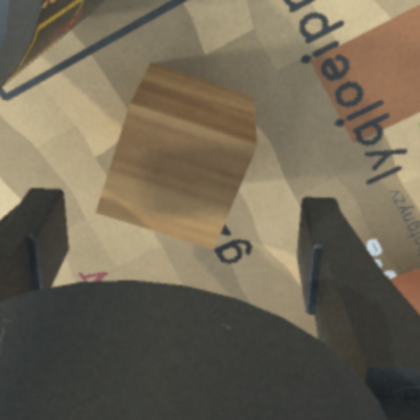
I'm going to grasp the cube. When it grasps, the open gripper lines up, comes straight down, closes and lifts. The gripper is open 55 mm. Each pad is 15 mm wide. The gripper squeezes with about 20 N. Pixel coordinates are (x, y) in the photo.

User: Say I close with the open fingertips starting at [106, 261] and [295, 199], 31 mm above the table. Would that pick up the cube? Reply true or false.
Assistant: false
